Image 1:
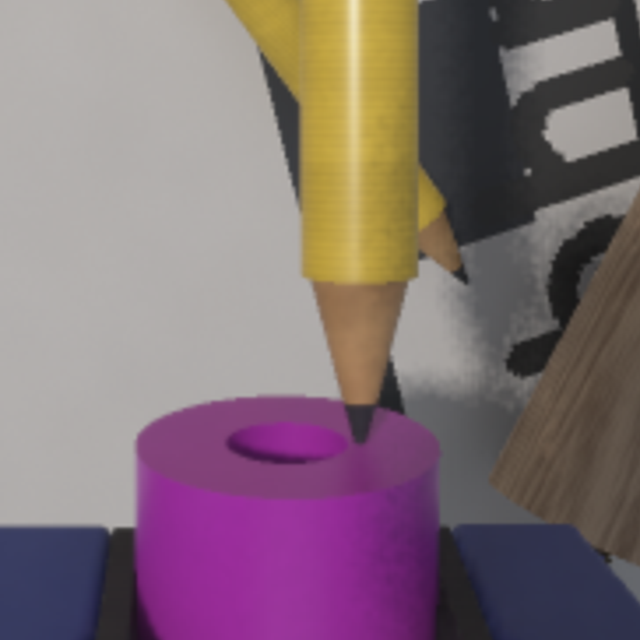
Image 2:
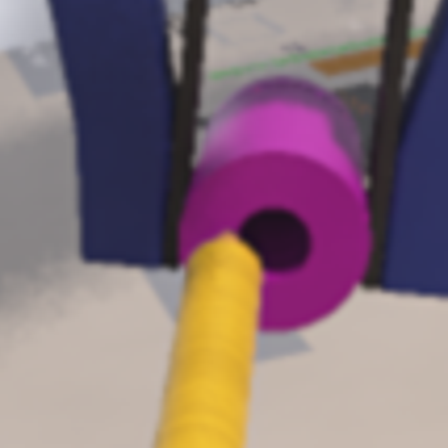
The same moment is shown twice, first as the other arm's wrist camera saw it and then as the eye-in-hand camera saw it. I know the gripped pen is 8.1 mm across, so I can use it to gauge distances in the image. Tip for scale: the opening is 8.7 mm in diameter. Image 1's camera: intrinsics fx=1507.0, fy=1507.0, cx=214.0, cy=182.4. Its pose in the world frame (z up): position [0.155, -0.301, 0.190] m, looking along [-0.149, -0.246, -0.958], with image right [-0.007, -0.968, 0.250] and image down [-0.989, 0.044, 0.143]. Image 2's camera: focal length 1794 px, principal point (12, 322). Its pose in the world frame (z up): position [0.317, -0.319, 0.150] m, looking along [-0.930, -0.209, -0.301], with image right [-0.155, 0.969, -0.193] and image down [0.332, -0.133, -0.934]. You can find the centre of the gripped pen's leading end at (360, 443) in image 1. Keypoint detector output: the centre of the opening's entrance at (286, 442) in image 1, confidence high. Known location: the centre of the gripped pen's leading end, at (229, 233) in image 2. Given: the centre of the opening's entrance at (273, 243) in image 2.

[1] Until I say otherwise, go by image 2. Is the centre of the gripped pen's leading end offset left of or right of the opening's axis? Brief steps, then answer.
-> Leading end at (229, 233), opening at (273, 243)
Gap along the axis ≈ 0.2 mm
Pushed straight in, it lands at (229, 232)
Its miss has a component of 45.5 px left
Scale that way ≈ 8.88 px/mm
Offset = 45.5 / 8.88 = 5.1 mm
=> left
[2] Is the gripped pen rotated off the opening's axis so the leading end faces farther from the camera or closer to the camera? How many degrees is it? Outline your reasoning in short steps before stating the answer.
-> If it were straight, the gripped pen would be seen about 16° from end-on
It's seen about 23° from end-on
Its back end leans 23 - 16 = 7° farther from the camera, so its leading end points closer to the camera
=> 7° closer
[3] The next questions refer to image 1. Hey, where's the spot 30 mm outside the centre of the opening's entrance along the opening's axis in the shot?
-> (289, 15)
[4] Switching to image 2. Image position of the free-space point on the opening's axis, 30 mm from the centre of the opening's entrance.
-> (266, 327)
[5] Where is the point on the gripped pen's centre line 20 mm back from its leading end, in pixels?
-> (218, 306)
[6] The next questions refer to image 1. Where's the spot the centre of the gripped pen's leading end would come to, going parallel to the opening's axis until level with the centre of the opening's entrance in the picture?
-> (360, 446)
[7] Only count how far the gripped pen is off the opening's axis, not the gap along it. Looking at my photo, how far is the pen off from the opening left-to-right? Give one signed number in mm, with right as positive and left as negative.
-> +5.1 mm
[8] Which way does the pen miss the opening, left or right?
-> right
